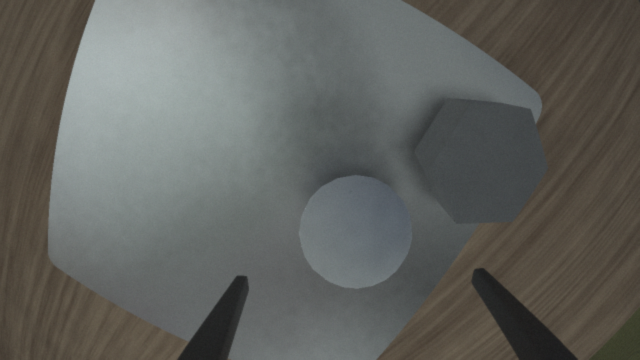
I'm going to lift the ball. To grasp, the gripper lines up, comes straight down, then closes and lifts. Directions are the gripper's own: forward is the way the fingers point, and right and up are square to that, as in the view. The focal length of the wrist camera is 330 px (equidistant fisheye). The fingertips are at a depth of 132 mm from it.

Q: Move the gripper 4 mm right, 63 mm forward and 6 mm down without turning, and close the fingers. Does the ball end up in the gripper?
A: Yes.
